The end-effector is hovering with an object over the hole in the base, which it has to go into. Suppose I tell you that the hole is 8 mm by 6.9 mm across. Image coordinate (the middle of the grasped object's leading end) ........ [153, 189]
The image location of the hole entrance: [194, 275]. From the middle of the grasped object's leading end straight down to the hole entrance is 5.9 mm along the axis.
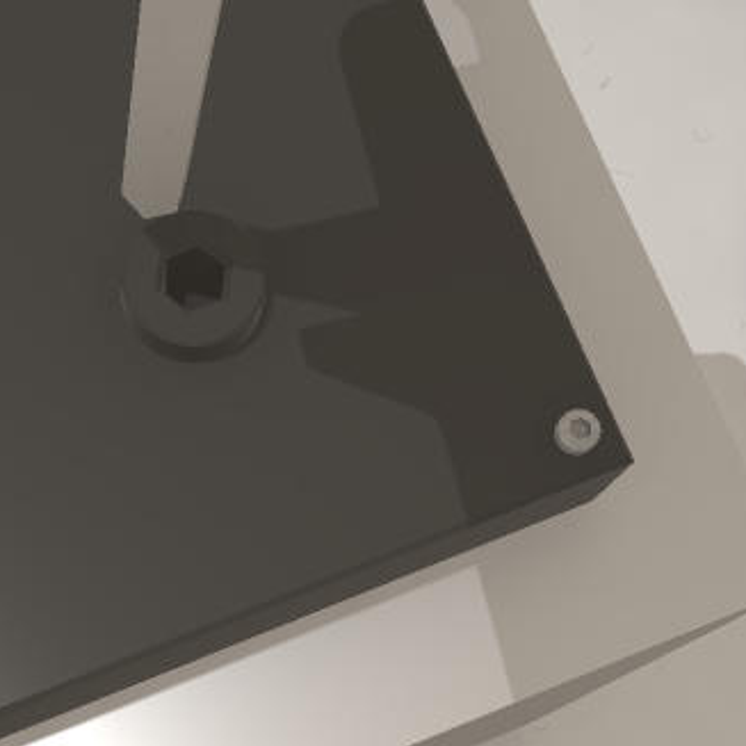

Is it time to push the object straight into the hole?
No. Swing the object's top 4° to the left and 5° further from the camera, pivoting on its tip. Turn it 8° anticlockwise, as seen from its top. Shift the object 5 mm to the right and 6 mm nearer to the camera. Then guide it straight in.

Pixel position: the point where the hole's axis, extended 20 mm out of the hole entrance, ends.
[204, 163]

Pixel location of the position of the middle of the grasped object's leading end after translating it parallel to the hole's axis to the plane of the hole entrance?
[152, 221]
